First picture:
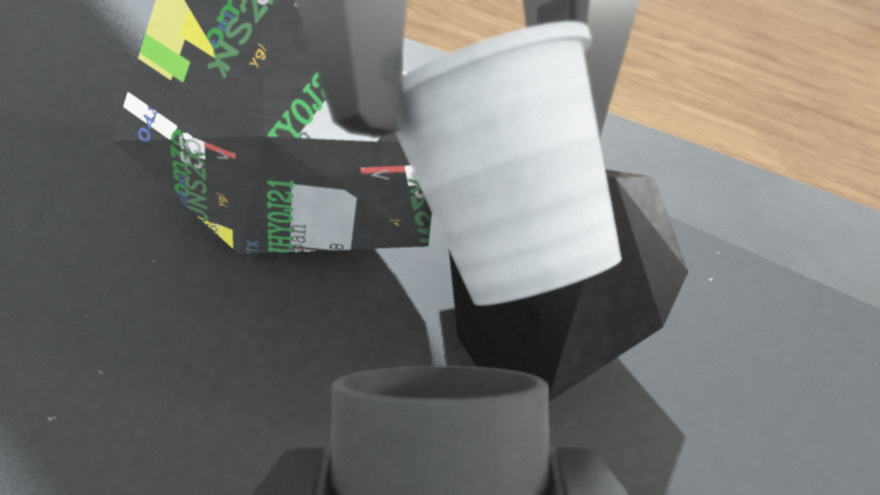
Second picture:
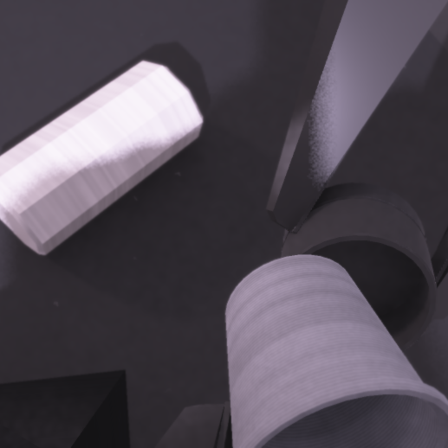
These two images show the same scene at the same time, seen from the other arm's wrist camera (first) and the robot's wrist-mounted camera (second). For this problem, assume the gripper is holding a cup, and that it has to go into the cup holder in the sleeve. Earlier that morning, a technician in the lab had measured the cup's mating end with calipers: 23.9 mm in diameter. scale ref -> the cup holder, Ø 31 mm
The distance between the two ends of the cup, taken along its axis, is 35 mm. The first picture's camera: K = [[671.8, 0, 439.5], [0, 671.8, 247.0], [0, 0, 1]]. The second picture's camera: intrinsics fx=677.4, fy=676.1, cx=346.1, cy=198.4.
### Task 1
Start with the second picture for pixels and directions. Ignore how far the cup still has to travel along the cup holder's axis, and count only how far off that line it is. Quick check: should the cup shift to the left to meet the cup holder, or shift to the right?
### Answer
It should shift to the right.
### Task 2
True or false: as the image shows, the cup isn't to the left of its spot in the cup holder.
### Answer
False
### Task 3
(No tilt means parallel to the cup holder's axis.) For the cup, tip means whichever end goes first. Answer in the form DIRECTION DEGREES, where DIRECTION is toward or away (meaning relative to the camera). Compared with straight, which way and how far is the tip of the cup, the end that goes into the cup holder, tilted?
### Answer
toward 8
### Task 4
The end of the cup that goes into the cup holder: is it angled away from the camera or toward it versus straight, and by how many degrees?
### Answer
Toward the camera, 8°
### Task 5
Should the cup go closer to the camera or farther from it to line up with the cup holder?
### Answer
Farther
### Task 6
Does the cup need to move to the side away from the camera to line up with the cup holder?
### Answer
Yes
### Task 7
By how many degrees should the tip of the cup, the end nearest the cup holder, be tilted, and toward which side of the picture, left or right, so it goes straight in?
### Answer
17° to the right
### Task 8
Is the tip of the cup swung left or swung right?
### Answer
It's swung left.
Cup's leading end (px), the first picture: [546, 280]
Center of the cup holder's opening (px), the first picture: [440, 380]
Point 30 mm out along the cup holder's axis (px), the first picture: [440, 193]
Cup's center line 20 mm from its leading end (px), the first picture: [507, 159]
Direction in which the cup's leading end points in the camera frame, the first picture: [0.31, 0.95, 0.03]
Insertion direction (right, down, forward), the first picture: [0.00, 1.00, -0.03]
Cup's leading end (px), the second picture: [291, 306]
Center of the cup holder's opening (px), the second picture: [356, 302]
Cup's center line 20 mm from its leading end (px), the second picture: [321, 392]
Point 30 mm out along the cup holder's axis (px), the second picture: [361, 408]
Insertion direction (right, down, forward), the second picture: [-0.01, -0.47, 0.88]
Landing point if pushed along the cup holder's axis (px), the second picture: [296, 257]
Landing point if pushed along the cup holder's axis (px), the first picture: [546, 382]
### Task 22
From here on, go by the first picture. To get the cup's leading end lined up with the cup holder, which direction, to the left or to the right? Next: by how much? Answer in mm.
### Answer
Left, 17 mm
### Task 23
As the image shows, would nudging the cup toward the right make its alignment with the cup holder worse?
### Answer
Yes
